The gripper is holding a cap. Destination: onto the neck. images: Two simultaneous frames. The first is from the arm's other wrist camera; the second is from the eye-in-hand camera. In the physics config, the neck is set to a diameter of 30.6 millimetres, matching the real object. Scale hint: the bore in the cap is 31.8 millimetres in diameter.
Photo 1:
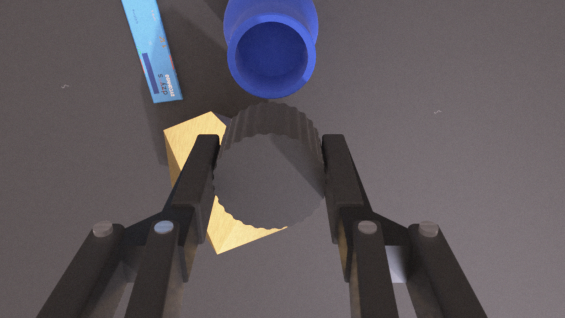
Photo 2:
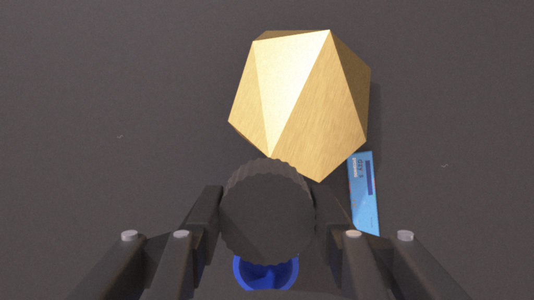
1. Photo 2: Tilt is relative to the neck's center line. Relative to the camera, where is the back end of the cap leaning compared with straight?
Away from the camera

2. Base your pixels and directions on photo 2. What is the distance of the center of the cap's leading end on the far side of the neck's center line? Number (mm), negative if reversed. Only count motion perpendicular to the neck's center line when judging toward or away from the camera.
-33

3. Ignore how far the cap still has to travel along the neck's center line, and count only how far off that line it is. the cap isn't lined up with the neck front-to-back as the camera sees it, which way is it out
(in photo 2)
forward, toward the camera

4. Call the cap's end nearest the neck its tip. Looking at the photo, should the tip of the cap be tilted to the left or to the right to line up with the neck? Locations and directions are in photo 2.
To the right.

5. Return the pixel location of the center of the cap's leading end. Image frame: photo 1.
[271, 147]

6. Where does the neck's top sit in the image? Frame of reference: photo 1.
[271, 58]

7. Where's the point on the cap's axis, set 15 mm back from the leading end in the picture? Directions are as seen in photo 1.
[270, 168]

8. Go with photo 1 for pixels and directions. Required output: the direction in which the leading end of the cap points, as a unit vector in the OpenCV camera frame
[0.00, -0.49, 0.87]

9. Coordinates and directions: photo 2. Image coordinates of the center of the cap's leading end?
[266, 198]

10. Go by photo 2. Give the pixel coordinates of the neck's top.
[265, 266]

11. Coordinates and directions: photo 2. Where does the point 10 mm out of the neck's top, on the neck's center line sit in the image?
[265, 277]

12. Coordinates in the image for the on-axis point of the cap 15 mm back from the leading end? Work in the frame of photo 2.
[266, 210]

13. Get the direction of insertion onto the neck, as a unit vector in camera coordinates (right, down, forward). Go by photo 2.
[0.03, -0.15, 0.99]

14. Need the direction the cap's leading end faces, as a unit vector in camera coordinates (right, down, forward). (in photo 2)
[0.00, -0.20, 0.98]

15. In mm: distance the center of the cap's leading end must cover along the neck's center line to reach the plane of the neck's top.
3 mm

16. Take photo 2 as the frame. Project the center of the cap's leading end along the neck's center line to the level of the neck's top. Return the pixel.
[266, 196]

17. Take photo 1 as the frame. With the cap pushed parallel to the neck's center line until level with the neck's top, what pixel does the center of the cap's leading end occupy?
[271, 143]

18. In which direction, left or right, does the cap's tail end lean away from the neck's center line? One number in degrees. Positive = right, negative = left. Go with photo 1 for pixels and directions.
-2

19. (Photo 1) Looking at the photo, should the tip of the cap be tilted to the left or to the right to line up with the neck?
To the left.

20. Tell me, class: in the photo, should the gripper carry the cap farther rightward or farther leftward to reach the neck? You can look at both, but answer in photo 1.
It should carry it farther rightward.

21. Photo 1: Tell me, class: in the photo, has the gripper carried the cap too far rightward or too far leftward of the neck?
It has carried it too far leftward.
